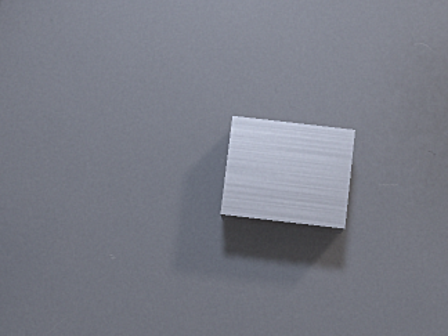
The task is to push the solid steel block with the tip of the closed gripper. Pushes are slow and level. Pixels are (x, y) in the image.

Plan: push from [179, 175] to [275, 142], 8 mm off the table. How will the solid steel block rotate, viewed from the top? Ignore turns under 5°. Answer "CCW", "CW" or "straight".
CW

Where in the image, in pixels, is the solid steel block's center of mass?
[287, 176]

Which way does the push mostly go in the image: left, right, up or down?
right
